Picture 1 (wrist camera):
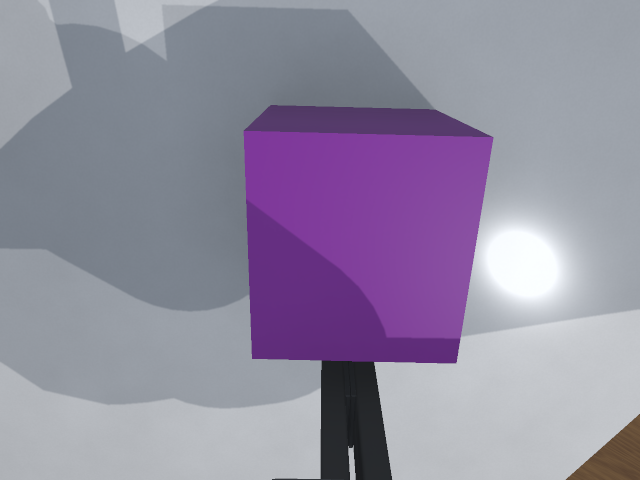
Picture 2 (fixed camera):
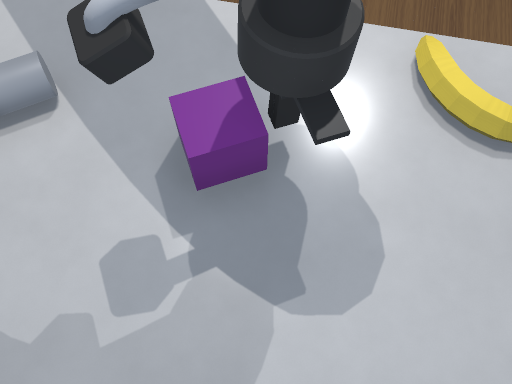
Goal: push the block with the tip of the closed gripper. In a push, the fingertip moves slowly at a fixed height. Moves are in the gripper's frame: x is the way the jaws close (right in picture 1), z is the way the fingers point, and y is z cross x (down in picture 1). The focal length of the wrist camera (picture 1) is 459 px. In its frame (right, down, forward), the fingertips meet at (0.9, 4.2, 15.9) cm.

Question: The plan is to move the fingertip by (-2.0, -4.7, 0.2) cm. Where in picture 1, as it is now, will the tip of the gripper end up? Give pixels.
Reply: (286, 232)

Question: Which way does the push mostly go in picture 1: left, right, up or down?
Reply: up

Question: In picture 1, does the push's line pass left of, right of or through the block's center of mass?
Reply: Left of it

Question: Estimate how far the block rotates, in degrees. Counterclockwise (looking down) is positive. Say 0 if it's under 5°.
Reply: -29

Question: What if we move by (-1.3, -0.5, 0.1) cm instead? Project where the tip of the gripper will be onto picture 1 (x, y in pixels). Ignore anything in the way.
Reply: (308, 347)

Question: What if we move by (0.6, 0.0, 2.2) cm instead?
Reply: (358, 324)
